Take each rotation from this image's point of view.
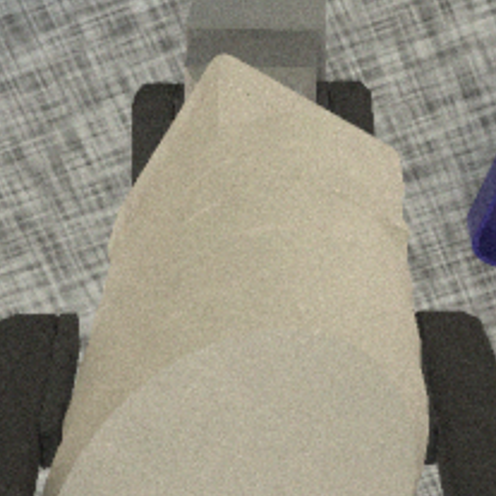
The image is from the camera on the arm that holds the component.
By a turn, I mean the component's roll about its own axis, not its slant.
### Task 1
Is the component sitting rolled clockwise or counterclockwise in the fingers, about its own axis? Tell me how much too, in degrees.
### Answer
clockwise, 31°
